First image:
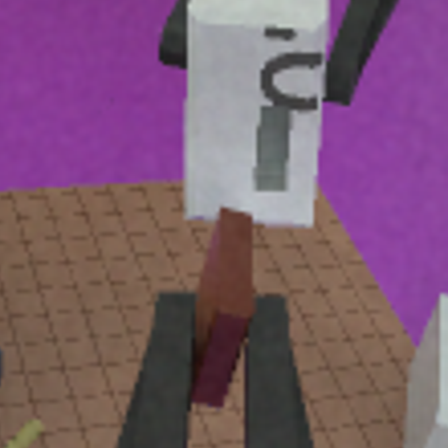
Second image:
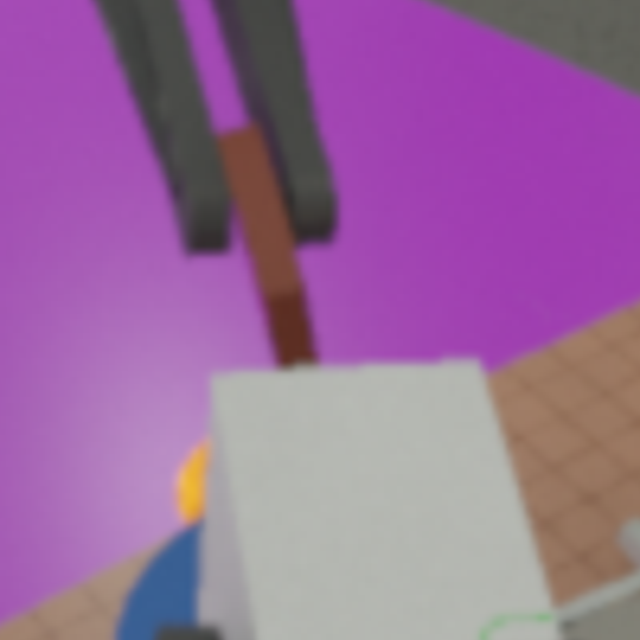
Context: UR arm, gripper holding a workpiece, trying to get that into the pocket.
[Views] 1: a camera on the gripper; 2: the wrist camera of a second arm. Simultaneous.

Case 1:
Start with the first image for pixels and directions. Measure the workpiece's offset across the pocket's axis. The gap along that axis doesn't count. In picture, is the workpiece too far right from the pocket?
No
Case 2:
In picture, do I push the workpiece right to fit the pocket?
Yes
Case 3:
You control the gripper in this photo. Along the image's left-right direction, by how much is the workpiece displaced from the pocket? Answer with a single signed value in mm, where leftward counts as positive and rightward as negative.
+5.5 mm
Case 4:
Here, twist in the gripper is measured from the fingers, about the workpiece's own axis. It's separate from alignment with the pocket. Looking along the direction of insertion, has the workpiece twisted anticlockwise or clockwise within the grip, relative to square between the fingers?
clockwise
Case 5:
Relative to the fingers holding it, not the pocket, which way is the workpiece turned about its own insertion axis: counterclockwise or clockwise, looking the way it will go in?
Clockwise
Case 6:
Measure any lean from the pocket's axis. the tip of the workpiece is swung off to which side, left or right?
left
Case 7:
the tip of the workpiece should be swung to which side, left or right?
right
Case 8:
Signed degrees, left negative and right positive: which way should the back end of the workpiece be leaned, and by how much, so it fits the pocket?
-3.2°
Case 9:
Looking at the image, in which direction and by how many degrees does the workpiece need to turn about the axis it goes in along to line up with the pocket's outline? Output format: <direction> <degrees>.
counterclockwise 12.6
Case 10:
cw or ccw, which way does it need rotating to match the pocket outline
ccw
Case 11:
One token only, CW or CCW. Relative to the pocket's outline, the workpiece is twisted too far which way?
CW
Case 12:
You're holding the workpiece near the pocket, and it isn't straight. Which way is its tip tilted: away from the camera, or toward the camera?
away
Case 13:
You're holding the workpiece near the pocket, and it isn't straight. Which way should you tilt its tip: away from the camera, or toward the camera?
toward
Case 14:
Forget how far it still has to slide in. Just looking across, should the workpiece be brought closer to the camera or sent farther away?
closer
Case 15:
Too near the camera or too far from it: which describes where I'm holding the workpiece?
Too far from it.
